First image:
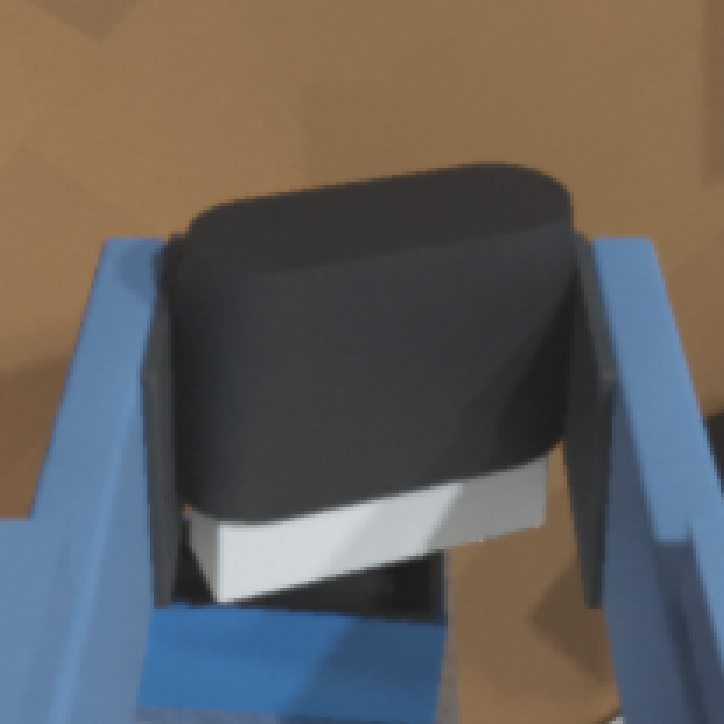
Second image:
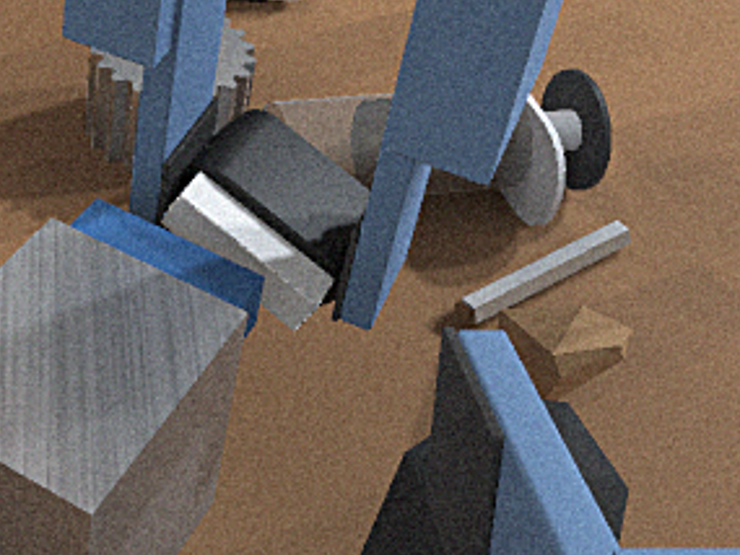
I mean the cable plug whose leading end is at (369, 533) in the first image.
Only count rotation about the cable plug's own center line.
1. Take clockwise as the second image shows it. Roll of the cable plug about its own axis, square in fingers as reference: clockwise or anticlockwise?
clockwise
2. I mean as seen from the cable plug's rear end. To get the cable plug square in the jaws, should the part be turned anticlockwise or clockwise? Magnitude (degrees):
clockwise, 22 degrees
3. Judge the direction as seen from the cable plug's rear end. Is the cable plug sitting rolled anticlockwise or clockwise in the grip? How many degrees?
anticlockwise, 22 degrees
